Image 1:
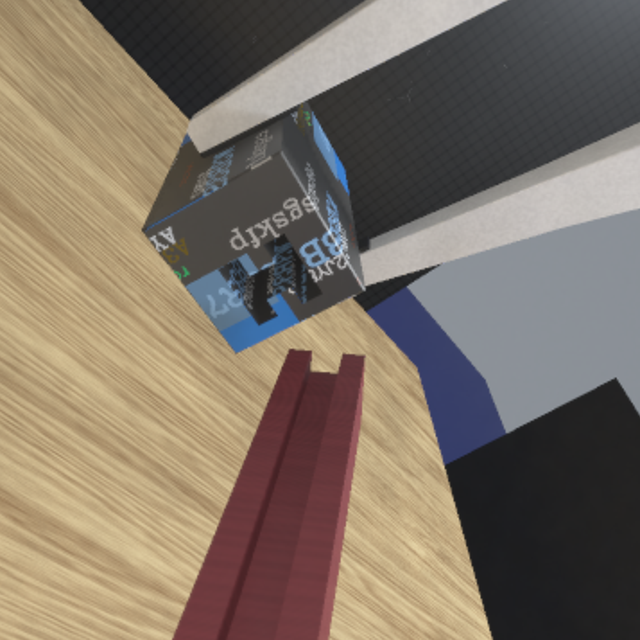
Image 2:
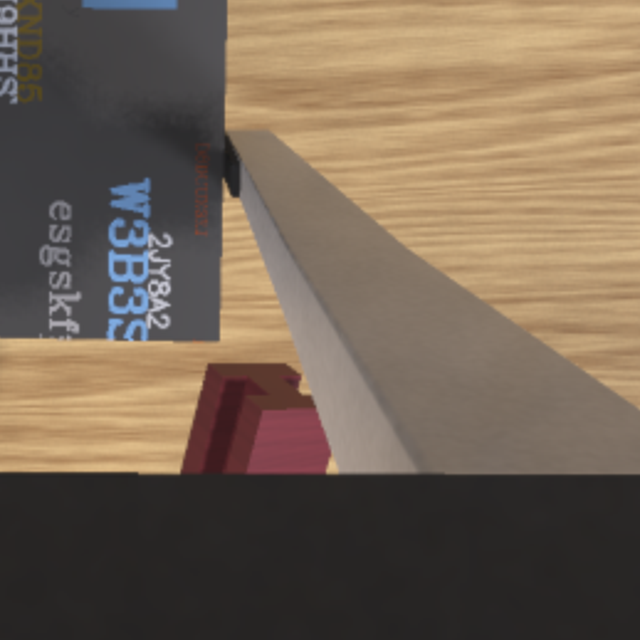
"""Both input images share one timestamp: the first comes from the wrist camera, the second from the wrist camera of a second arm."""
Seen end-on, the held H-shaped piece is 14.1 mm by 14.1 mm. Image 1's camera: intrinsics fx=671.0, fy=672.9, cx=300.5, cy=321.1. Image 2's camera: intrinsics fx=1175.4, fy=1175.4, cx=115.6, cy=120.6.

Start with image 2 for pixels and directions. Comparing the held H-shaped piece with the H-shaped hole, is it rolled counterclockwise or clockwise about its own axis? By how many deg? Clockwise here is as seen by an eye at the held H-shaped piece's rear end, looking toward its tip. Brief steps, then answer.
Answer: Across its tip, its midline runs from [234, 385] to [313, 384]
Matched to the H-shaped hole, that would run from [226, 374] to [323, 396]
So it's rolled about 30° clockwise
=> clockwise, 30°
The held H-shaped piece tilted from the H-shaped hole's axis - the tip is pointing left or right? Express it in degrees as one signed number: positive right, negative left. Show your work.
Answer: Tip at [274, 385]
10 mm back along its center line: [257, 449]
If it were straight, that would be at [272, 453]
The difference has a component of 15.0 px left
At about 7.08 px/mm, that's 15.0 / 7.08 = 2.1 mm
Its rear end leans asin(2.1 / 10) = 12° that way, so its tip points right
=> 12
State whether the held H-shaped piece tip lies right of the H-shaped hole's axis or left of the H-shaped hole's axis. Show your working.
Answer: Tip at [274, 385], H-shaped hole at [137, 310]
Gap along the axis ≈ 10.2 mm
Pushed straight in, it lands at [276, 314]
Its miss has a component of 139.7 px right
Scale that way ≈ 7.13 px/mm
Offset = 139.7 / 7.13 = 19.6 mm
=> right
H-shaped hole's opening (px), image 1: [270, 281]
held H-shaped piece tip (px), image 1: [325, 385]
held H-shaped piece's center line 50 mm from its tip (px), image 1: [273, 586]
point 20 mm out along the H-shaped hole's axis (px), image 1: [266, 341]
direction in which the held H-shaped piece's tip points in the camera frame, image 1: [0.16, -0.40, 0.90]
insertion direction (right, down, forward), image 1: [-0.01, -0.53, 0.85]
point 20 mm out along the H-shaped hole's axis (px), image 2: [135, 447]
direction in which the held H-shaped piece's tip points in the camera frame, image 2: [0.22, -0.96, -0.19]
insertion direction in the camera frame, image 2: [0.01, -0.99, -0.11]
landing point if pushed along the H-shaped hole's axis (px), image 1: [323, 354]
